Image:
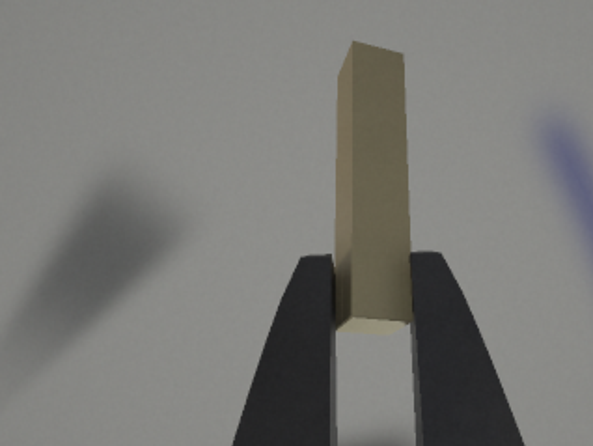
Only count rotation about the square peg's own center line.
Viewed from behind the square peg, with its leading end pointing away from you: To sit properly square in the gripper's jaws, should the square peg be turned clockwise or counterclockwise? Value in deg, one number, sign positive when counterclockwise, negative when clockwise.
+20
